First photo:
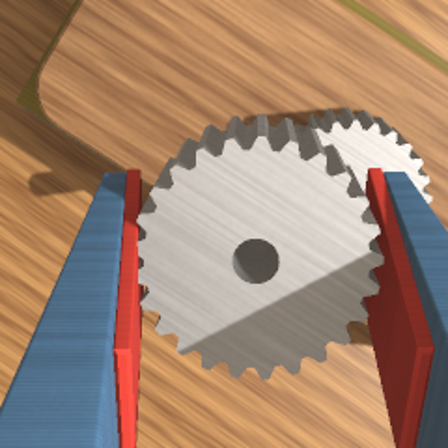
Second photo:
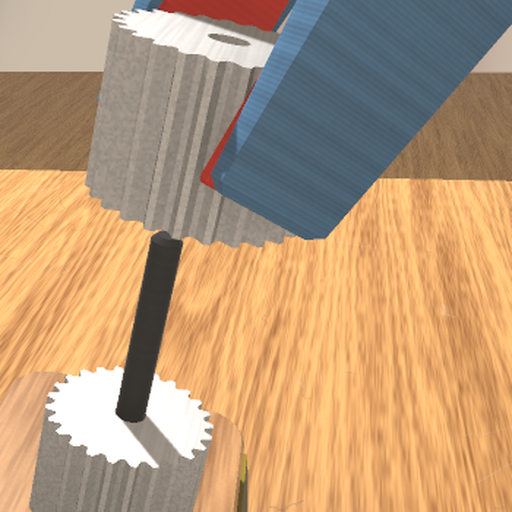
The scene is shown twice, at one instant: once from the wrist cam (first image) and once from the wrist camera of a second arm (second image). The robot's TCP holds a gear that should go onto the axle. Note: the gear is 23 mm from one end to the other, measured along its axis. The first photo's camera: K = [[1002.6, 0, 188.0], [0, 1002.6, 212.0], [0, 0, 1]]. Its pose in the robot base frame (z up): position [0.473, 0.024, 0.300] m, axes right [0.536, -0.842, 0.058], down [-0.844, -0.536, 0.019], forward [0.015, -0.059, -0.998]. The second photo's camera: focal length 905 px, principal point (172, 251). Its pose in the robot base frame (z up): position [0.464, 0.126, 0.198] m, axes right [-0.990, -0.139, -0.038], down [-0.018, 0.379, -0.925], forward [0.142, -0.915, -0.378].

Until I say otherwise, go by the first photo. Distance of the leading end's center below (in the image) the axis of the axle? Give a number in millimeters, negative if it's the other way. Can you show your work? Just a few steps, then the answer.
Leading end at (256, 220), axle at (371, 246)
Gap along the axis ≈ 14.2 mm
Pushed straight on, it lands at (256, 200)
Its miss has a component of 44.0 px toward the top of the picture
Scale that way ≈ 6.17 px/mm
Offset = 44.0 / 6.17 = 7.1 mm
So: -7.1

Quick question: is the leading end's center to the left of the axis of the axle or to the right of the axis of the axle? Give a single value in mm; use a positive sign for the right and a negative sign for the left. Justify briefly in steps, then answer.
Leading end at (256, 220), axle at (371, 246)
Gap along the axis ≈ 14.2 mm
Pushed straight on, it lands at (256, 200)
Its miss has a component of 115.6 px to the left
Scale that way ≈ 6.37 px/mm
Offset = 115.6 / 6.37 = 18.1 mm
So: -18.1
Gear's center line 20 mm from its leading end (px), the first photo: (255, 255)
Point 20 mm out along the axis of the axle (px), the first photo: (386, 281)
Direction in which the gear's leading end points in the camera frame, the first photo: [0.07, -0.22, 0.97]
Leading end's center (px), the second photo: (193, 199)
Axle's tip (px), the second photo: (168, 235)
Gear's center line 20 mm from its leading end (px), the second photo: (225, 59)
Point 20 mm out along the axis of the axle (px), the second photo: (192, 120)
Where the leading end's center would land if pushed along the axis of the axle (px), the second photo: (174, 288)
